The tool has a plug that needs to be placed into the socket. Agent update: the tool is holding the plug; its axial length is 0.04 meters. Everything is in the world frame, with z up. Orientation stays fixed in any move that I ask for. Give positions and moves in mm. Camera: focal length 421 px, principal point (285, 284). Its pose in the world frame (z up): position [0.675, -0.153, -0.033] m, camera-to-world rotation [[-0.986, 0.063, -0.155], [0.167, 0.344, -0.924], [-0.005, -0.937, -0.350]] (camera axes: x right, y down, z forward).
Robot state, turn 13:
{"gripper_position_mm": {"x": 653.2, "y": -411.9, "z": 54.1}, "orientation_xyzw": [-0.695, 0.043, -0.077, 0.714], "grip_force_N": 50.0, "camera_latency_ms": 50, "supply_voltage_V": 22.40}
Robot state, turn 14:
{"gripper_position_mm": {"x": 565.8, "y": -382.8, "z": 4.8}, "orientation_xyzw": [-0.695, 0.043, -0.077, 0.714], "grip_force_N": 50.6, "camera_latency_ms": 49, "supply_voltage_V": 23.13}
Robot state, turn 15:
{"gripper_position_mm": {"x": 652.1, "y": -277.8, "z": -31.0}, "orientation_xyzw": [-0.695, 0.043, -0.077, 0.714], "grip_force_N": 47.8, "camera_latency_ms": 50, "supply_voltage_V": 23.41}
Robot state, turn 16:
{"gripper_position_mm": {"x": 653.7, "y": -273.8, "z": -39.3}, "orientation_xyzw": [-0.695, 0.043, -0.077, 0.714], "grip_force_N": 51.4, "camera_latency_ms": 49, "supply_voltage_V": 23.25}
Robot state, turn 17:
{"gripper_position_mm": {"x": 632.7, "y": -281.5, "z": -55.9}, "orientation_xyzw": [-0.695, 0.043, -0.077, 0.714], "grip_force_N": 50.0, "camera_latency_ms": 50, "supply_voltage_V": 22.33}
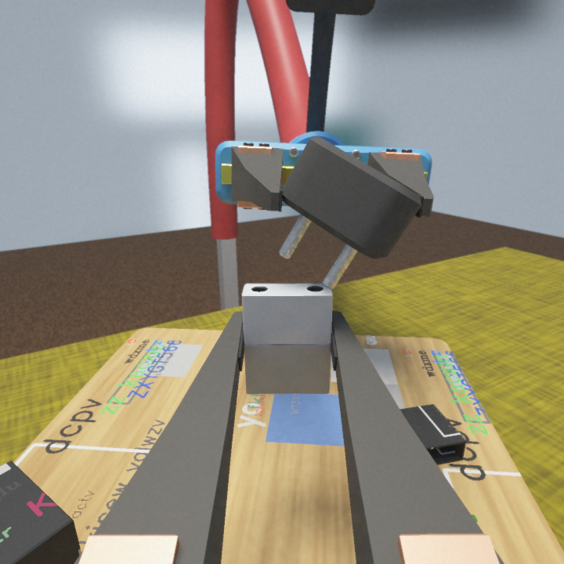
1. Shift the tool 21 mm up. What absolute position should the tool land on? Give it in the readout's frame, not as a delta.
{"x": 632.7, "y": -281.5, "z": -34.9}

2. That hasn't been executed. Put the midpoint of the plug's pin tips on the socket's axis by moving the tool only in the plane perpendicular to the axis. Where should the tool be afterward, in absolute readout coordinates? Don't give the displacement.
{"x": 639.6, "y": -278.7, "z": -55.9}
